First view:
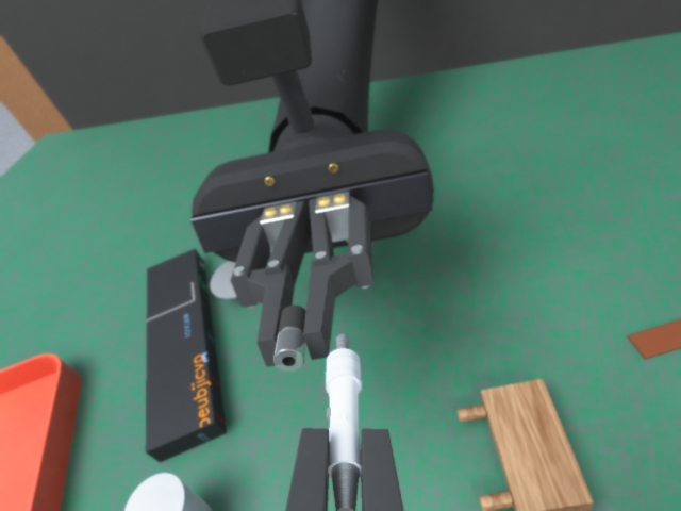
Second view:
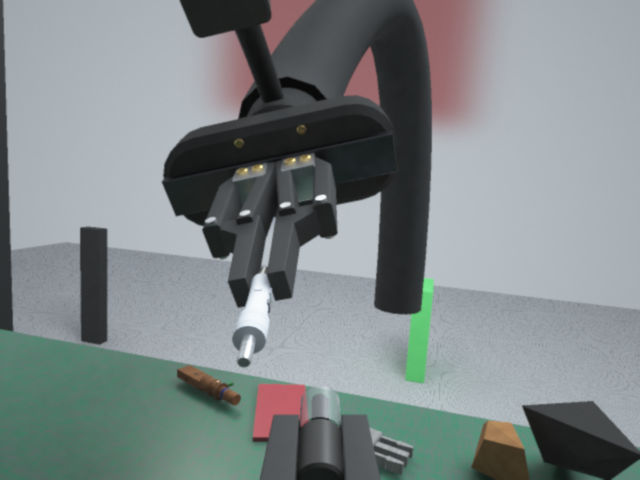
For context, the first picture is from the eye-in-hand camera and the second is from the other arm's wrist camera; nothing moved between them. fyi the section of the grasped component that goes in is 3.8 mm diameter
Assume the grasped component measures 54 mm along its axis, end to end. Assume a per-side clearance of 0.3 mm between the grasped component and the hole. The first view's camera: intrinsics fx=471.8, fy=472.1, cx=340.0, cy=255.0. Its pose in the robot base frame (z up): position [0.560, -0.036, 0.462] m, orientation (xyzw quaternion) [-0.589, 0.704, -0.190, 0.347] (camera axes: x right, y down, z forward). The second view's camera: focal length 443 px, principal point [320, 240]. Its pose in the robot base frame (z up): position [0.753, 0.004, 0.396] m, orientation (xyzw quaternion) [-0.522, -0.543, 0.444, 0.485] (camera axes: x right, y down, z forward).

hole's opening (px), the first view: [288, 361]
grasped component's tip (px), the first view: [342, 337]
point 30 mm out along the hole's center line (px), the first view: [277, 440]
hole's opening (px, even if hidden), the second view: [320, 400]
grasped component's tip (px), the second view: [243, 362]
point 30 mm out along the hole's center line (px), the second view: [320, 333]
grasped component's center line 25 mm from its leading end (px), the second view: [255, 311]
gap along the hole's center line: 3.6 mm
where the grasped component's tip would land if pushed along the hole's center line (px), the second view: [241, 371]
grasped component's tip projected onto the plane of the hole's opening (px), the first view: [342, 330]
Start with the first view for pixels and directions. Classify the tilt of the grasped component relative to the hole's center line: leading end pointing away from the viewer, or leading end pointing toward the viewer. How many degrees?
0 deg
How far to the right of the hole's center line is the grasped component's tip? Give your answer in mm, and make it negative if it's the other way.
+16.2
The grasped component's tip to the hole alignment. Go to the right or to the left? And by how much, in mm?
left, 16.2 mm
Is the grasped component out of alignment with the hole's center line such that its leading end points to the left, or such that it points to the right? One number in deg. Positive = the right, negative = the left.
-1
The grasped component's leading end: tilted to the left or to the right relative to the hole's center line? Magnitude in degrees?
left, 1 deg
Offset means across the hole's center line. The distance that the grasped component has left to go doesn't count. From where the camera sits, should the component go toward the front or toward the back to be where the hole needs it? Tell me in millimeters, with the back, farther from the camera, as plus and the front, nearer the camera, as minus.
+14.3 mm
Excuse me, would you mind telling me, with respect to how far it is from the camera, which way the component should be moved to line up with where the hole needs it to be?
Farther from the camera
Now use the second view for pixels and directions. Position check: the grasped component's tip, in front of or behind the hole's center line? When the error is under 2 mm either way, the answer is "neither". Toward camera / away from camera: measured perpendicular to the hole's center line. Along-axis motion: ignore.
in front
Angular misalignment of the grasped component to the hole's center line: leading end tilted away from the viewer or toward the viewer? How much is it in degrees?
0 deg
